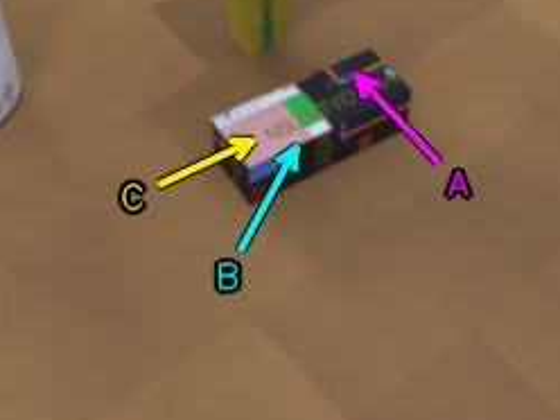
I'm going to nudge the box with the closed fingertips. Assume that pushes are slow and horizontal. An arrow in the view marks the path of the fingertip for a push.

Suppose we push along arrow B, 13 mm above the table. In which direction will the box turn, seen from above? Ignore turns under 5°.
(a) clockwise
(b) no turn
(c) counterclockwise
a
